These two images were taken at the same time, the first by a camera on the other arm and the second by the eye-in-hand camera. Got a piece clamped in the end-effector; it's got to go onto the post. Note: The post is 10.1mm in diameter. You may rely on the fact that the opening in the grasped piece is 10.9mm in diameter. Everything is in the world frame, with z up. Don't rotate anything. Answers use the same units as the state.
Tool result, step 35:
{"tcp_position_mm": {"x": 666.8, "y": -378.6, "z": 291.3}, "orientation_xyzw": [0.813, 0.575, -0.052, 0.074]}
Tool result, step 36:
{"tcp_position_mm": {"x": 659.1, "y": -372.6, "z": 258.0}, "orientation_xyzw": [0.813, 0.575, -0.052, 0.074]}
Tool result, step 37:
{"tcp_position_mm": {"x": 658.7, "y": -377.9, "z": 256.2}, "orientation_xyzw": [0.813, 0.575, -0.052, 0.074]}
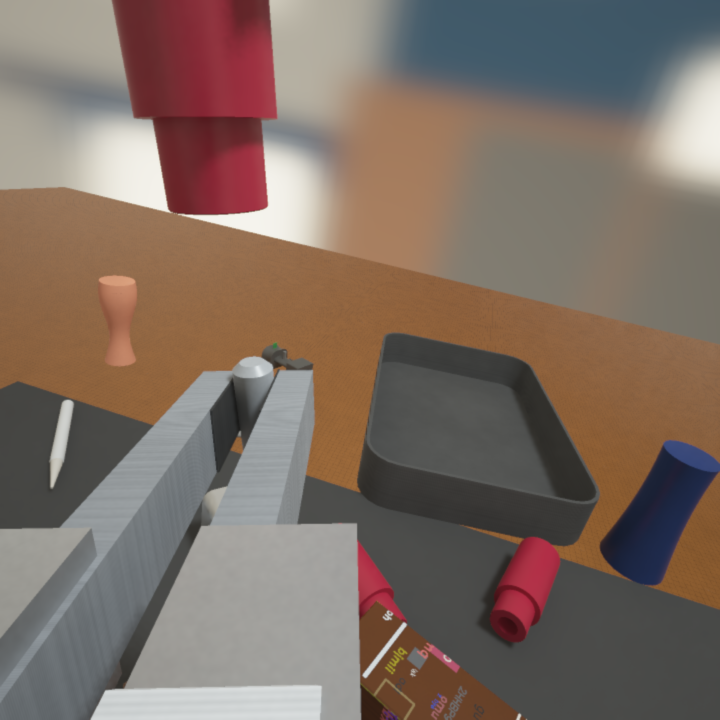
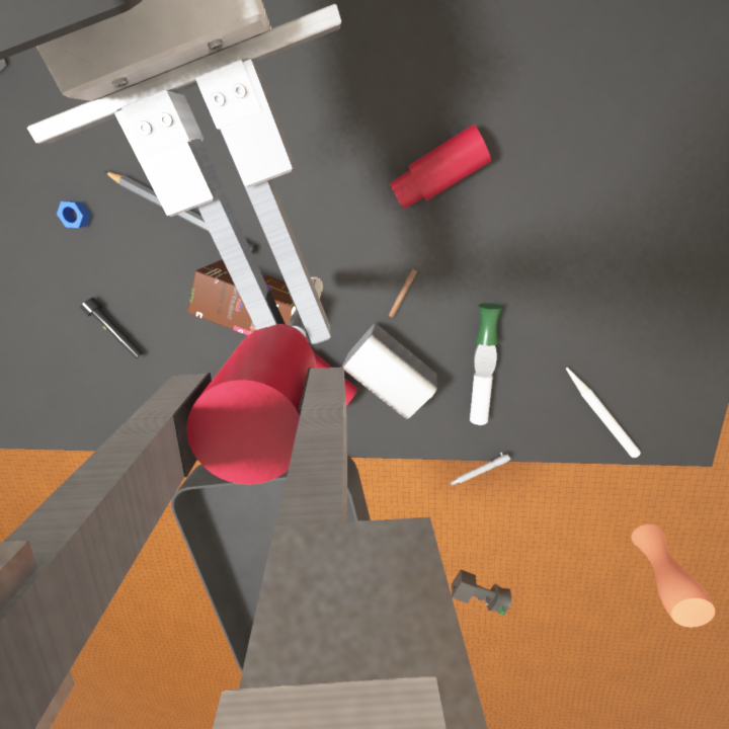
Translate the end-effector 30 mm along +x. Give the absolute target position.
{"x": 688.7, "y": -377.9, "z": 256.2}

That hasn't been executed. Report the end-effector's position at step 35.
{"x": 666.8, "y": -378.6, "z": 291.3}

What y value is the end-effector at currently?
-377.9
